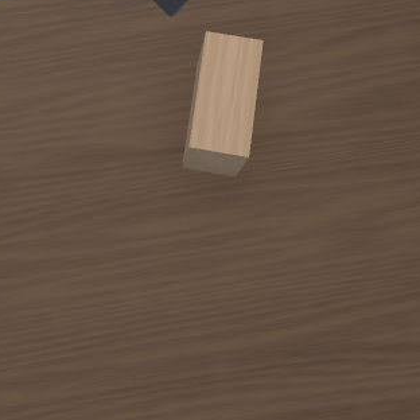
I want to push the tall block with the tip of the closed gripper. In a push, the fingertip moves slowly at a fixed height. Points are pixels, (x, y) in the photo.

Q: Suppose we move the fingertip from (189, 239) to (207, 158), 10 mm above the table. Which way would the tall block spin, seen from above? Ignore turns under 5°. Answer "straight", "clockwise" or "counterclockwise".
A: straight
